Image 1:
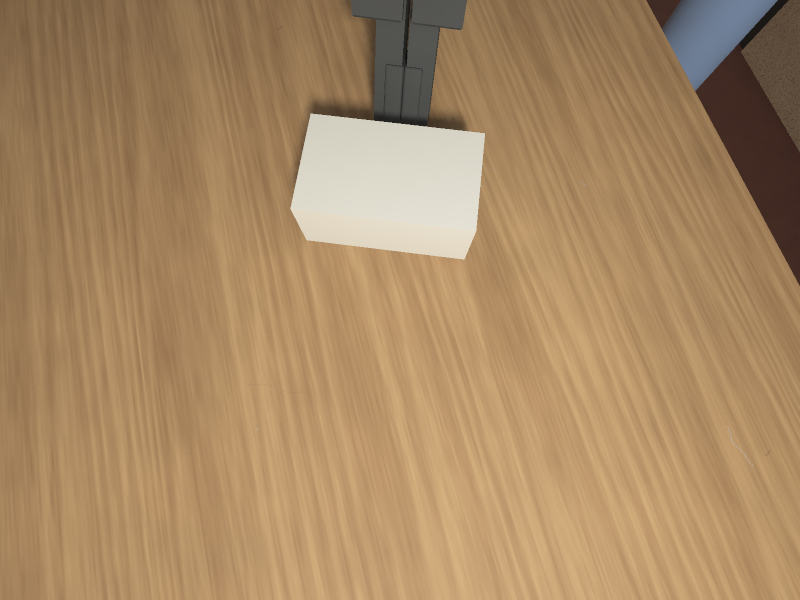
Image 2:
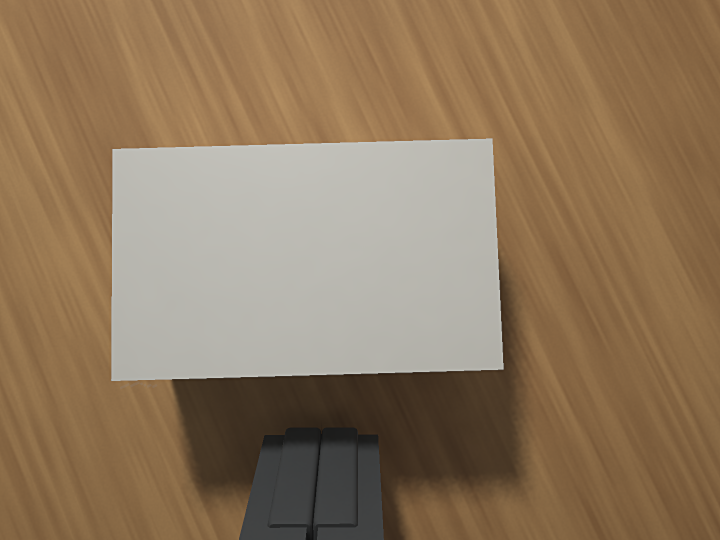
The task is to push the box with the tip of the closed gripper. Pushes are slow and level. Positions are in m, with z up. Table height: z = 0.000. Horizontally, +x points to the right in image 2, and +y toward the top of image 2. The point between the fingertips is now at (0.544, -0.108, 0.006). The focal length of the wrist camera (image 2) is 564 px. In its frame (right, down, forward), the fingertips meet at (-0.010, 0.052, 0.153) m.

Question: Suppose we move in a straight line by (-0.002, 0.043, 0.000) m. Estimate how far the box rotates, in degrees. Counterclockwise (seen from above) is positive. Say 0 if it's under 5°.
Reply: 0

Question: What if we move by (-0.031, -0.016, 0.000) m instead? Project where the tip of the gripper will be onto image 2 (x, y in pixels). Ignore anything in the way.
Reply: (206, 521)

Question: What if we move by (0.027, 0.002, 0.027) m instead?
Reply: (435, 486)
